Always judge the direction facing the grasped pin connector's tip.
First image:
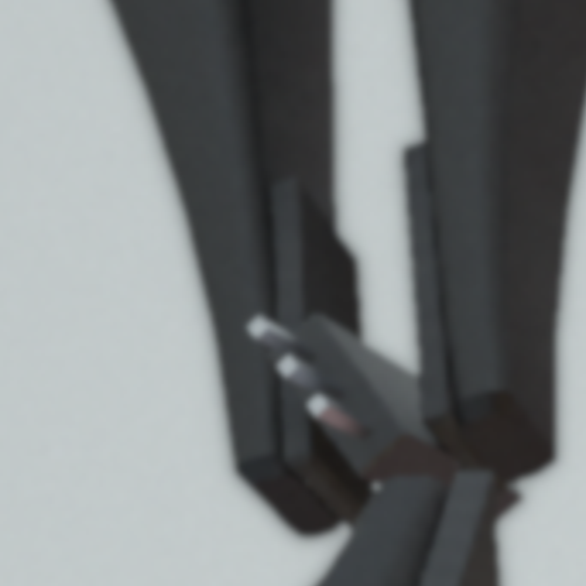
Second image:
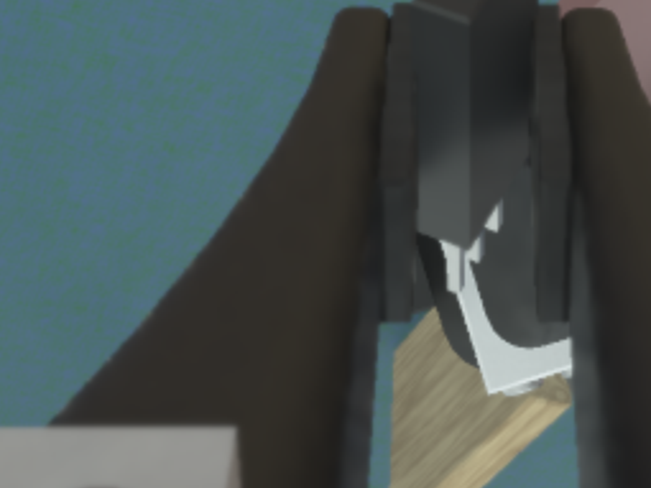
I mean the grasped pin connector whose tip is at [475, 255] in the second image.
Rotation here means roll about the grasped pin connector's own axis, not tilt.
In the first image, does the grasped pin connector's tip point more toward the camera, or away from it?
Toward
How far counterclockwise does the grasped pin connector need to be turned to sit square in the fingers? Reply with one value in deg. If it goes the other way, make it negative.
-25.6
